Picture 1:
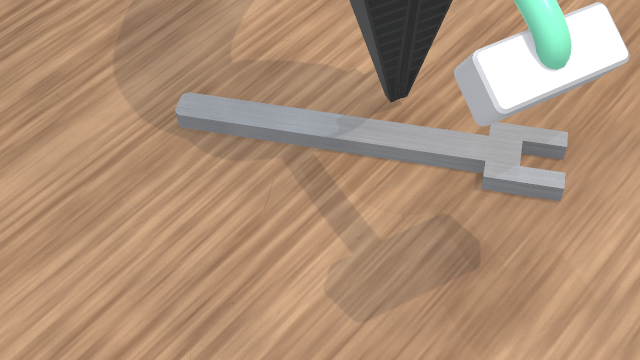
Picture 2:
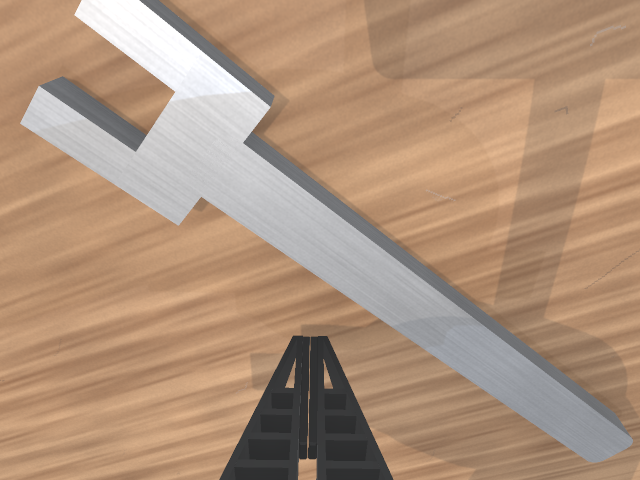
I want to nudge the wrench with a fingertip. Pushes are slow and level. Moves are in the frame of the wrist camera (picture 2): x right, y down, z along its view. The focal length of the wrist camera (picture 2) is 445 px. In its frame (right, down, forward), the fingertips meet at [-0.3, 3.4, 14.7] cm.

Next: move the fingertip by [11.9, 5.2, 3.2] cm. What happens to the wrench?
It slides along with almost no turn.

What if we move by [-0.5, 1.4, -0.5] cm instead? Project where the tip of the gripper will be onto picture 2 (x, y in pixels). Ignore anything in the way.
[295, 391]

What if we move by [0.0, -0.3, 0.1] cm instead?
[310, 334]
